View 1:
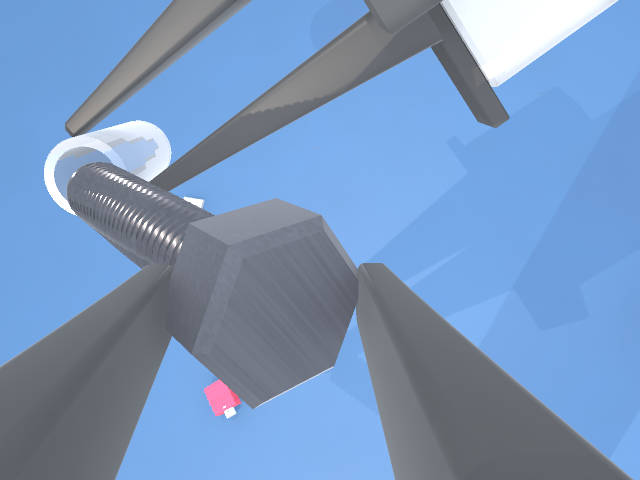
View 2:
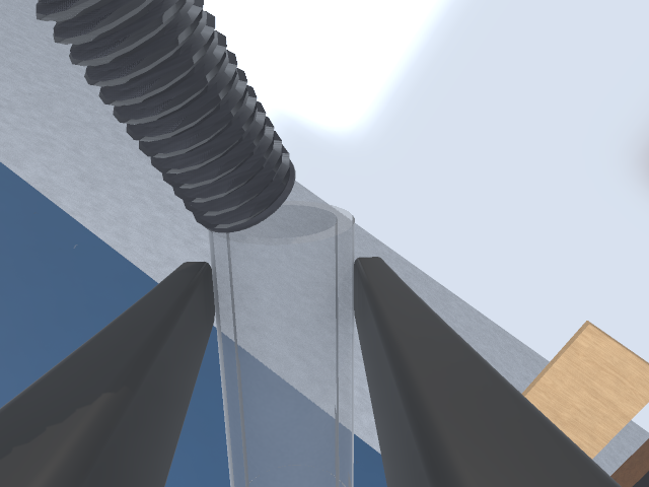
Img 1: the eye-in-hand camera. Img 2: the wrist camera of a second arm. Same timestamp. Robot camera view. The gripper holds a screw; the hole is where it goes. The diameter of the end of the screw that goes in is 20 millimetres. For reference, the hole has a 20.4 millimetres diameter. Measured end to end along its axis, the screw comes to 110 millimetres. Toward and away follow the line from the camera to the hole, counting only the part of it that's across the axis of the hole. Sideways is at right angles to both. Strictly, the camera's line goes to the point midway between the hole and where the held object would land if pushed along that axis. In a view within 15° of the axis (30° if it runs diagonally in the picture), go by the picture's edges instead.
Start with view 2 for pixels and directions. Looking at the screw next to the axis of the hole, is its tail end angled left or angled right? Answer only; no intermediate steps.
Left

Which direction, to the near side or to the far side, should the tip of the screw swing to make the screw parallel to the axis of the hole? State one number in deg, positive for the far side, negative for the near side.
-26

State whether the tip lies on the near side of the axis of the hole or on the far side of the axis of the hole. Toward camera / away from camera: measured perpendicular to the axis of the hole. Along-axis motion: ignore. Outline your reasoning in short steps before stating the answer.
View 2: tip at (246, 193), hole at (281, 220)
View 1: tip at (97, 191), hole at (86, 178)
Let g be the gap along the axis, d the offset away from view 2's camera, and s the offset to the right in view 2
s ≈ -6.0 mm
In view 2 it looks 5.0 mm out along the axis: 0.96 g + 0.3 d + 0.01 s = 5.0
In view 1 it looks -0.9 mm out along the axis: 0.37 g + 0.89 d + 0.25 s = -0.9
Solving: g = 5.8 mm, d = -1.7 mm
So: Near side
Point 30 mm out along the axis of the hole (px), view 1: (47, 196)
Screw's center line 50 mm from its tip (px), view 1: (158, 230)
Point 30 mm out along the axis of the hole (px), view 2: (274, 47)
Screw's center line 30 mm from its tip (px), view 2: (148, 44)
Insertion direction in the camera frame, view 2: [0.01, 0.94, 0.34]
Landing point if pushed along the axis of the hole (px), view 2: (248, 224)
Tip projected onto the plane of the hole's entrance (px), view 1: (103, 188)
